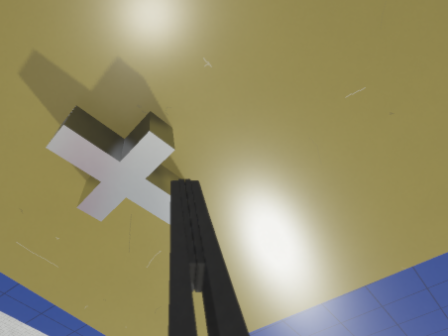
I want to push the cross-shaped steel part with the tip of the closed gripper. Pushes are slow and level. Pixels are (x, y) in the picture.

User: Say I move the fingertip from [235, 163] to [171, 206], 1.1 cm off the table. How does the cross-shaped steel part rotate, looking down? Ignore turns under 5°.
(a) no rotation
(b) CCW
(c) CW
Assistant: c
